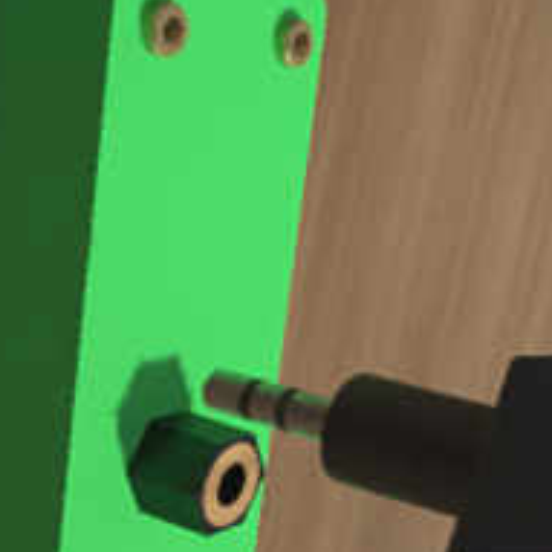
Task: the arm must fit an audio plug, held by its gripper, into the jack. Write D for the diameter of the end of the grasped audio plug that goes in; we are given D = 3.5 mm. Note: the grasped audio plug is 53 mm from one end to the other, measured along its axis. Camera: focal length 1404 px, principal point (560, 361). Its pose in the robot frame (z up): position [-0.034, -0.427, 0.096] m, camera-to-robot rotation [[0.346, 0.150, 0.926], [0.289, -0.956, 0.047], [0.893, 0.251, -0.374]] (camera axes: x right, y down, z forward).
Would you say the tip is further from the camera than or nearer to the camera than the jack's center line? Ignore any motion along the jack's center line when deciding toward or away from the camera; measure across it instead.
Nearer

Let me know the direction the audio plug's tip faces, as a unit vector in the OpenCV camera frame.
[-0.89, -0.22, 0.41]

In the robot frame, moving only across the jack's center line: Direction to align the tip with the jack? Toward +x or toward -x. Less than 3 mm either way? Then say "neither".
+x

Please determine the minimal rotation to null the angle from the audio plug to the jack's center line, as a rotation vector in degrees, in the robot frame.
[2, 2, 0]

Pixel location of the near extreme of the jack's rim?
(218, 481)

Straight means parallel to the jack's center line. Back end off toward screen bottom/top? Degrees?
Toward screen top, 2°

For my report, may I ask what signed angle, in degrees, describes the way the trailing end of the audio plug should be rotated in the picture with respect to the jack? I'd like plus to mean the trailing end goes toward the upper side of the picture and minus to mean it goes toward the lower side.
-2°

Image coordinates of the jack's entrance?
(231, 484)

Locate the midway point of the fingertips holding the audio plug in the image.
(549, 460)

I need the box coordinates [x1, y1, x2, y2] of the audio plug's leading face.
[201, 373, 221, 402]

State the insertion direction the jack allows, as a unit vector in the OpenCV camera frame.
[-0.89, -0.25, 0.37]

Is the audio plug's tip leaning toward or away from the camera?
It's leaning away from the camera.

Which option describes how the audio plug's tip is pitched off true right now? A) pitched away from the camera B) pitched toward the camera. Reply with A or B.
A

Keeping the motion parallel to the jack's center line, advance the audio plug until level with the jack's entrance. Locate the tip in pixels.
(170, 374)

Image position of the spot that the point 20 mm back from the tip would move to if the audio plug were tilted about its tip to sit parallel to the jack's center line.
(421, 455)

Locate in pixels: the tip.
(211, 387)

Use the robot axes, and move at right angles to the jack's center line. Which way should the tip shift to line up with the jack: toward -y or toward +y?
-y

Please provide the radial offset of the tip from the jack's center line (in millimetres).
16 mm
